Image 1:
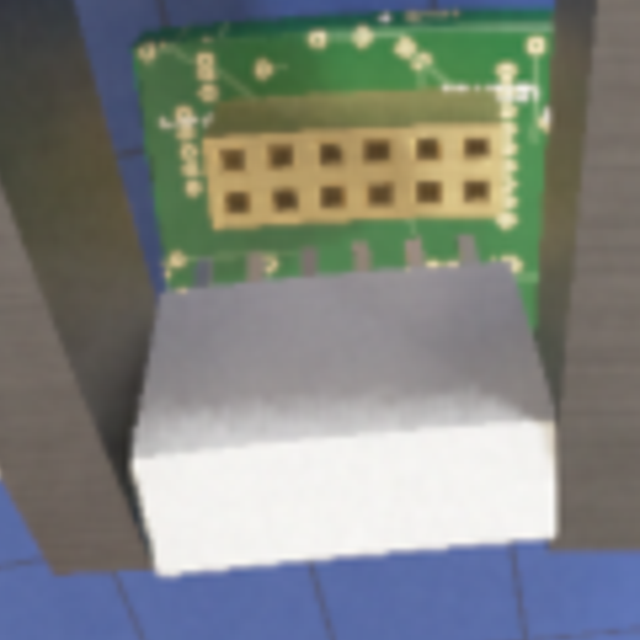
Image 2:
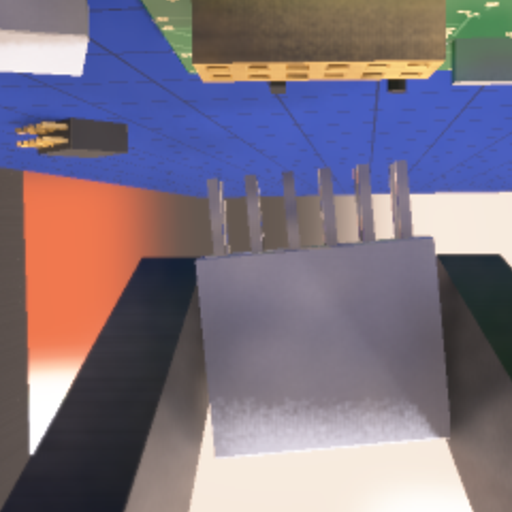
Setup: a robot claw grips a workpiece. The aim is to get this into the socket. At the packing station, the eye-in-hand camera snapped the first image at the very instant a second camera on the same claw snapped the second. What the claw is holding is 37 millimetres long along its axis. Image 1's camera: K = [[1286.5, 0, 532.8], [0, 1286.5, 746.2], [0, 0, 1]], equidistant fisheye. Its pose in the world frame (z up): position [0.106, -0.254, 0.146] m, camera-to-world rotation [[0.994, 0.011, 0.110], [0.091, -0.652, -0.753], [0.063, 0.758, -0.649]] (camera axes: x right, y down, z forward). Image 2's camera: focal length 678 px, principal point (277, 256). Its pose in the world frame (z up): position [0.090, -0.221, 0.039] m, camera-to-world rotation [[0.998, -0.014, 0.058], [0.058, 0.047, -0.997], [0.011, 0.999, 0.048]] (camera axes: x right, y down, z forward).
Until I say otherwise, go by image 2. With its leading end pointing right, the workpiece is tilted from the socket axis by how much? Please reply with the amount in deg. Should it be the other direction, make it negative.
-5
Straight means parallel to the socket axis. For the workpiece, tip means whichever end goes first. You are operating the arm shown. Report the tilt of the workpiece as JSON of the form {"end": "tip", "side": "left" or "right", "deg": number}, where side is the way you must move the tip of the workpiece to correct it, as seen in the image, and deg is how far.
{"end": "tip", "side": "right", "deg": 5}
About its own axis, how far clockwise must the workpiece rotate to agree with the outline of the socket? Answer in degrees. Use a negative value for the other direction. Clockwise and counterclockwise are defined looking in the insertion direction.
0
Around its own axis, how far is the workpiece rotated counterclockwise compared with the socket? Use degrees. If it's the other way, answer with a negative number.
0
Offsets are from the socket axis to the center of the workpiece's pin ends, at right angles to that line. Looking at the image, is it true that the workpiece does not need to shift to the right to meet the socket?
No
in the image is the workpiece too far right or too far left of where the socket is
too far left
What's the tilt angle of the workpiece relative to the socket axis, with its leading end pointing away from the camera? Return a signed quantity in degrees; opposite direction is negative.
1
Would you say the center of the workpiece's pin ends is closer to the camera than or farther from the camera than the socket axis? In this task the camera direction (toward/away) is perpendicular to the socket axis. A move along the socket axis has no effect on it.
Farther
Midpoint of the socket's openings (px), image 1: (354, 175)
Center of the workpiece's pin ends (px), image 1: (336, 274)
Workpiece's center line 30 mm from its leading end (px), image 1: (346, 444)
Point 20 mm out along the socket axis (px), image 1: (343, 262)
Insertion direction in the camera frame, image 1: [-0.06, -0.76, 0.65]
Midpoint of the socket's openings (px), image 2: (316, 71)
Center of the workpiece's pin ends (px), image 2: (305, 171)
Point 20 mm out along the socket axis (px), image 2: (317, 225)
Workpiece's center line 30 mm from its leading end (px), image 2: (325, 385)
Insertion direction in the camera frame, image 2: [-0.01, -1.00, -0.05]
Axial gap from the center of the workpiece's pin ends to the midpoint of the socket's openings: 12.6 mm
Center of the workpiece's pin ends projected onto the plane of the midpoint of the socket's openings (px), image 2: (304, 80)
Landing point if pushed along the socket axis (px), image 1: (343, 220)
